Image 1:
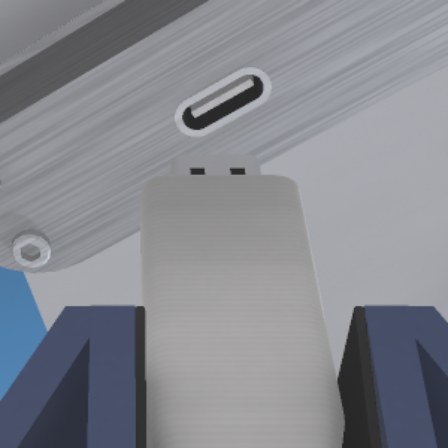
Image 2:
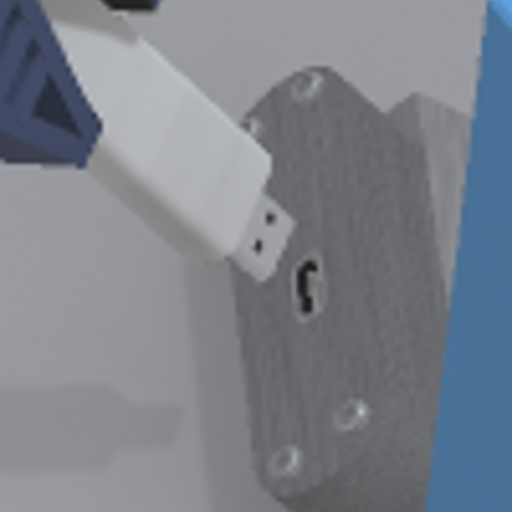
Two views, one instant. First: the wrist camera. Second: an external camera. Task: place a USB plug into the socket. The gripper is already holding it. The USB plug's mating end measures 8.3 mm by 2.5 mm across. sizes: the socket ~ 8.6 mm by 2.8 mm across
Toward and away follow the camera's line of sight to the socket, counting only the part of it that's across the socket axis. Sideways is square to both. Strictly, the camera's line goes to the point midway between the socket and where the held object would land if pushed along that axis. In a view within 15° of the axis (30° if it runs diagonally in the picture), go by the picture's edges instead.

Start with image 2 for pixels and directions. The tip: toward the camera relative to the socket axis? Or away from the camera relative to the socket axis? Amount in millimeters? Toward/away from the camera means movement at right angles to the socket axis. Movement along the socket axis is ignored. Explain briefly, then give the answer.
Image 2: tip at [276, 251], socket at [308, 287]
Image 1: tip at [215, 164], socket at [222, 102]
Let g be the gap along the axis, d the offset away from image 2's camera, and s the offset downward in image 2
s ≈ -0.7 mm
In image 2 it looks 4.9 mm out along the axis: 0.86 g + 0.51 d = 4.9
In image 1 it looks 5.6 mm out along the axis: 0.45 g - 0.68 d - 0.58 s = 5.6
Solving: g = 7.3 mm, d = -2.8 mm
Answer: Toward, 2.8 mm

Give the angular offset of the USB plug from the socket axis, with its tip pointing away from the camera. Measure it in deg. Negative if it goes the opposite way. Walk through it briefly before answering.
If it were straight, the USB plug would be seen about 59° from end-on
It's seen about 59° from end-on
Its back end leans 59 - 59 = 0°
Answer: 0

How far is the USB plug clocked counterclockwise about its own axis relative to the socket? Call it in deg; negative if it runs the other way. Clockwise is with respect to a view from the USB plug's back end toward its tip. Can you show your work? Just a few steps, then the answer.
Across its tip, its midline runs from [262, 283] to [290, 220]
Matched to the socket, that would run from [279, 276] to [273, 227]
So it's rolled about 33° clockwise
Answer: -33
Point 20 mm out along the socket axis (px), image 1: [233, 209]
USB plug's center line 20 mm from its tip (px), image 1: [228, 289]
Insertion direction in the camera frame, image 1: [0.01, -0.58, 0.82]
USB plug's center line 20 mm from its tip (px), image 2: [153, 139]
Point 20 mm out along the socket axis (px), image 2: [183, 179]
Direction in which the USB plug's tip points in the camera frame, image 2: [0.65, 0.56, 0.52]
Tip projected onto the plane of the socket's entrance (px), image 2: [322, 291]
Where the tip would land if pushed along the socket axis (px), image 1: [211, 127]

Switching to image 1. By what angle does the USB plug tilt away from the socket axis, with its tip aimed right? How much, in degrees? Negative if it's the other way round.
-1

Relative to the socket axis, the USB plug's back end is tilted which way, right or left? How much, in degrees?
Right, 1°
